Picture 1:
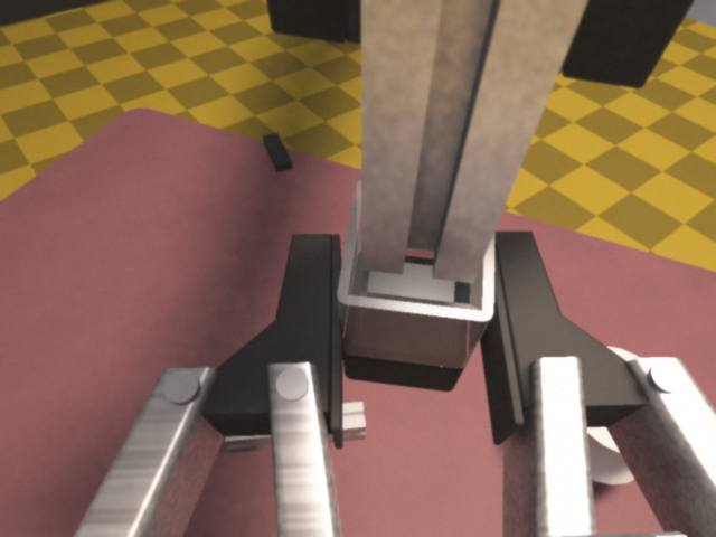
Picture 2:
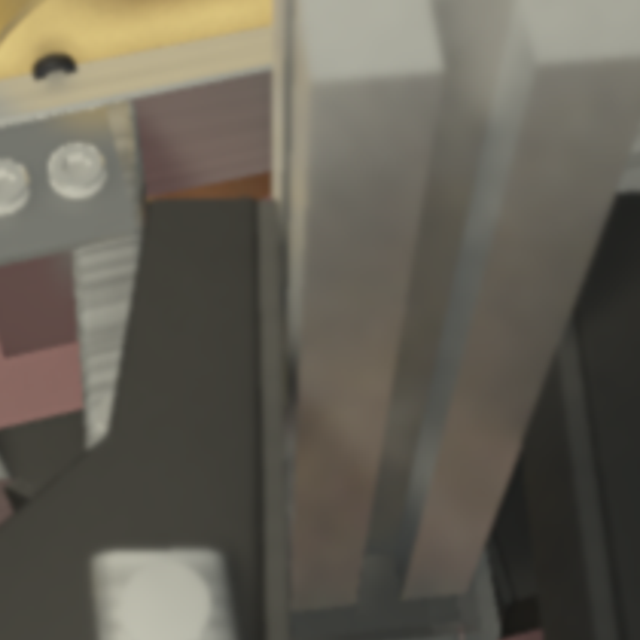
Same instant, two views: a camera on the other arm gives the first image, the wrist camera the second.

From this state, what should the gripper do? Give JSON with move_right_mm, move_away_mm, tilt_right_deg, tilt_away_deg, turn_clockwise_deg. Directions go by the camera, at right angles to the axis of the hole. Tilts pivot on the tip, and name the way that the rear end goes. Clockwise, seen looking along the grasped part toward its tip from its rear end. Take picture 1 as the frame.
{"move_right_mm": 0.2, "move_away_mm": 0.2, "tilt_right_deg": 0, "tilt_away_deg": 0, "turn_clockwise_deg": 0}

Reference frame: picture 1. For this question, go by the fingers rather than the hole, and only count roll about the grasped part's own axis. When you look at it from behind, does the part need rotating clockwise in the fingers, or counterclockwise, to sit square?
clockwise

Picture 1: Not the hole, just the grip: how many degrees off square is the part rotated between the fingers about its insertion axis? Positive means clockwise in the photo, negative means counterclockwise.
-5°
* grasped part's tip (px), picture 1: (421,229)
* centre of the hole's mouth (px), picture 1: (420,245)
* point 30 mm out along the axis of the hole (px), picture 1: (448,91)
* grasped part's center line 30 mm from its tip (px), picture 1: (453,54)
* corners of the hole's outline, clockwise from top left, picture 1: (373,196), (475,207), (471,299), (360,286)
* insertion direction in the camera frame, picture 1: [-0.01, 0.48, 0.88]
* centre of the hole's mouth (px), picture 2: (361,538)
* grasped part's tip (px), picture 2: (366,517)
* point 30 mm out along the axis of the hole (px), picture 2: (384,398)
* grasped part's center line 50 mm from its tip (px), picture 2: (415,215)
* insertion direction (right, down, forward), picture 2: [-0.02, 0.50, 0.86]
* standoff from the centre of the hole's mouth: 5 mm
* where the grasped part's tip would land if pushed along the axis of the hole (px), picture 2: (363,536)
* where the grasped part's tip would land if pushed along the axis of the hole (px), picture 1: (418,246)
